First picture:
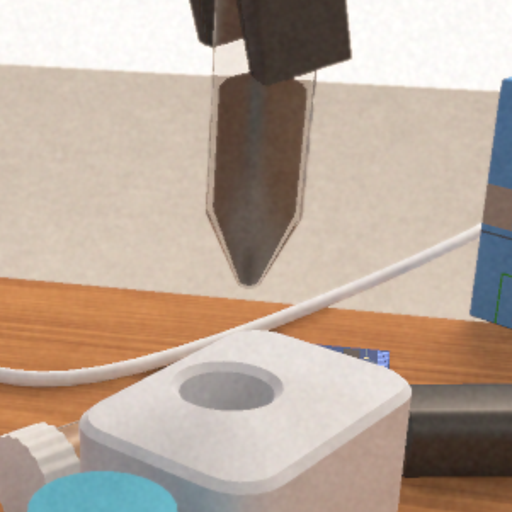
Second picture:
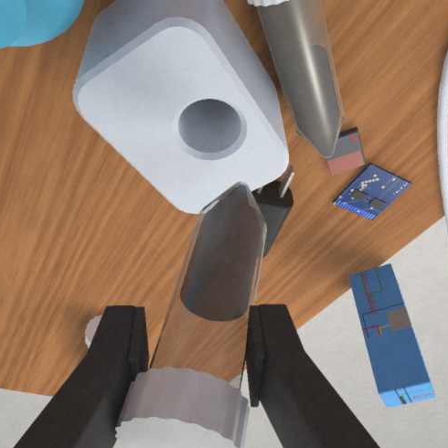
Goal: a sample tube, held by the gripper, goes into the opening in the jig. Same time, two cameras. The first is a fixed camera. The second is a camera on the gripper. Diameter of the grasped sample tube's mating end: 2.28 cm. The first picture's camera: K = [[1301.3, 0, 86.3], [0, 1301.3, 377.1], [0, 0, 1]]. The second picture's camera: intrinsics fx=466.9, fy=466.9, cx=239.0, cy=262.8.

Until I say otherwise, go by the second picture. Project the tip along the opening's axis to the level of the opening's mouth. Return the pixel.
(237, 149)

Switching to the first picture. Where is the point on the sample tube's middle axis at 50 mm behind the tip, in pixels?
(262, 95)

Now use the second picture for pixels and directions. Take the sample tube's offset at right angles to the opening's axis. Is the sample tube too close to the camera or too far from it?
Too far

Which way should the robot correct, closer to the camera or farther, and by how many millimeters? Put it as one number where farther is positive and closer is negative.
-9.1 mm

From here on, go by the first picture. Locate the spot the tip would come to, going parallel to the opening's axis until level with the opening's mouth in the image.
(244, 363)

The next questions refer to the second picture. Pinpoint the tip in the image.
(241, 188)

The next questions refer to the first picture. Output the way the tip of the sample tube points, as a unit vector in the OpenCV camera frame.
[0.02, 0.78, 0.63]

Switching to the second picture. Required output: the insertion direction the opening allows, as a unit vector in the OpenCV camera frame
[-0.06, -0.78, 0.62]

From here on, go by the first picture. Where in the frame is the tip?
(248, 282)

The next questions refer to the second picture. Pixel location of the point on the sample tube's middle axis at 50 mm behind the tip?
(214, 297)

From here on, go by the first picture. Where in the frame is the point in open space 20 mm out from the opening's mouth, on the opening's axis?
(230, 309)

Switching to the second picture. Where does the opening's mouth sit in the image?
(209, 130)

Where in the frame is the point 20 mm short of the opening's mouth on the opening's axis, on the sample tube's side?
(211, 166)

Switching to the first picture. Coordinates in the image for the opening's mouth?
(227, 384)

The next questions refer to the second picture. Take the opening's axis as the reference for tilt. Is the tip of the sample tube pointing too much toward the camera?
No
